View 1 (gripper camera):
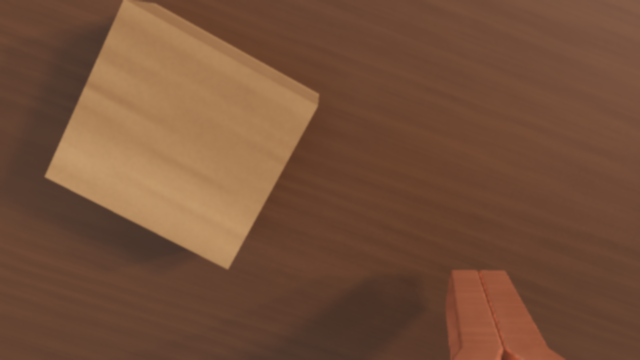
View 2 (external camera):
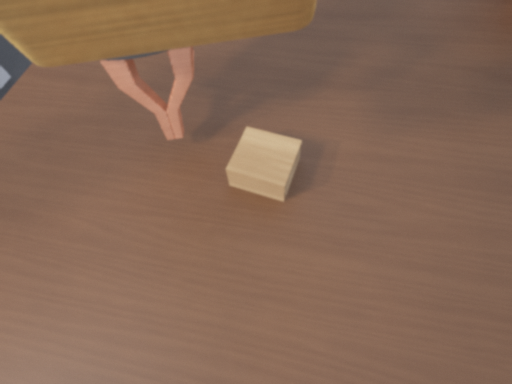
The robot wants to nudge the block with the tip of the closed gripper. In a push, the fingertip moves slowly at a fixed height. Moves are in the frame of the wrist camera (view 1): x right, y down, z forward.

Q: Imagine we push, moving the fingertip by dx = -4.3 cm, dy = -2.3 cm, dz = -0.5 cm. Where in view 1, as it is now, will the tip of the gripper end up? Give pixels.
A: [250, 172]

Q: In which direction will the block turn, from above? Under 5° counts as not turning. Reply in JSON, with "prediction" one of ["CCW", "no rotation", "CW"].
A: {"prediction": "no rotation"}

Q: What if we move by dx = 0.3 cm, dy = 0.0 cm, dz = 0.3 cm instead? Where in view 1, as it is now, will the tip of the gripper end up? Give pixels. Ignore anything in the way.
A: [485, 287]
